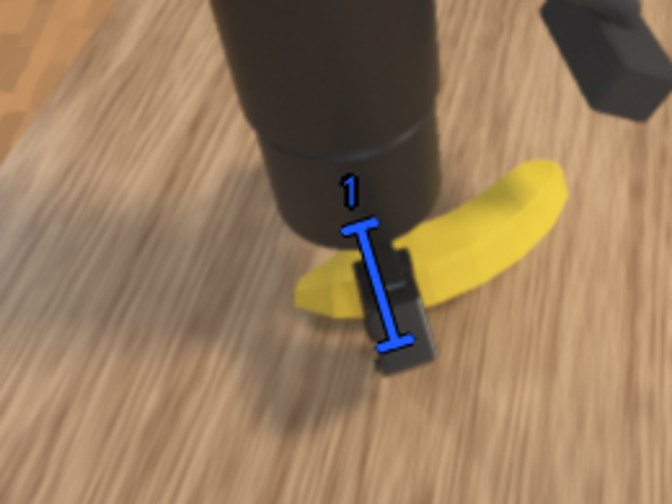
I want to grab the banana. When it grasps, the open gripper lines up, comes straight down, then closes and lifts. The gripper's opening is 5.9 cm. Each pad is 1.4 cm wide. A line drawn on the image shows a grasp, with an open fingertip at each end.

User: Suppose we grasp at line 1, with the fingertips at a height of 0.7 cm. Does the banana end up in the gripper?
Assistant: Yes.
